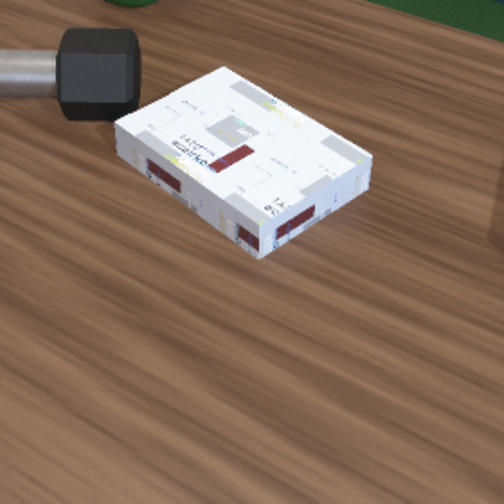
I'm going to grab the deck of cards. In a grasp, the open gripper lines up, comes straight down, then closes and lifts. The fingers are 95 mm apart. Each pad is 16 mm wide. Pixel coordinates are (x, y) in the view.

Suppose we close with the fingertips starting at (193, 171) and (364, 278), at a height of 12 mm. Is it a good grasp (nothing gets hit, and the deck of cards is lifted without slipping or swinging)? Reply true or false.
false
